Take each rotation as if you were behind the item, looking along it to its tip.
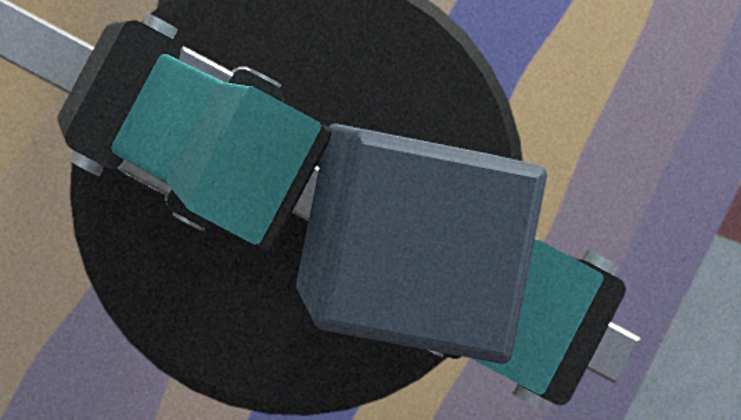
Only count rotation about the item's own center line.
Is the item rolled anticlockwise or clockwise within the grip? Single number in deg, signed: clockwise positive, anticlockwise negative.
+17.0
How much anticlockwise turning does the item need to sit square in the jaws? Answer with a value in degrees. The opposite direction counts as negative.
+17.0
